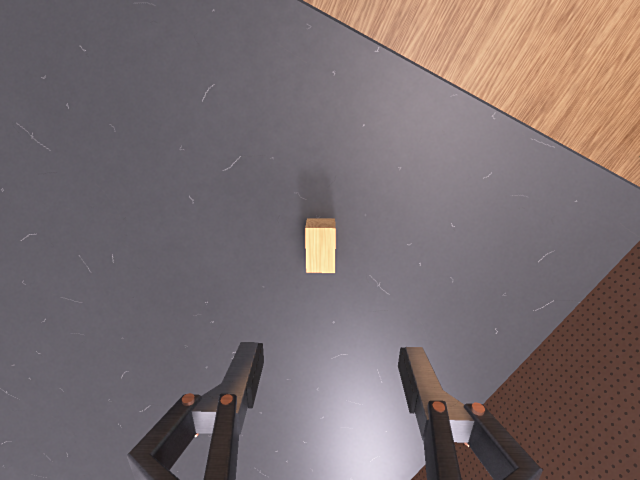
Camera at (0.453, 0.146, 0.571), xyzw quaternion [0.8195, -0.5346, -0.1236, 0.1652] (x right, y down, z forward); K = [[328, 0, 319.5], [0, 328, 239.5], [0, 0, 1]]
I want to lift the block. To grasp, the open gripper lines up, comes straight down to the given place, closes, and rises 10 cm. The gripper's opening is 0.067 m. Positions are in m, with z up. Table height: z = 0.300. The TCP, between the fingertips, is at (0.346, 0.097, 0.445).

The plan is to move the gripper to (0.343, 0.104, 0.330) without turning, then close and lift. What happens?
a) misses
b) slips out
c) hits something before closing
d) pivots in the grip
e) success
a

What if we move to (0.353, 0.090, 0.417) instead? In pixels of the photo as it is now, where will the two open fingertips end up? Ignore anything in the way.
(288, 312) and (406, 316)

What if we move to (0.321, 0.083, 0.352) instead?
(291, 296) and (376, 298)

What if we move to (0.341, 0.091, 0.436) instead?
(274, 350) and (400, 354)

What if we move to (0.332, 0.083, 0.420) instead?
(286, 346) and (399, 349)
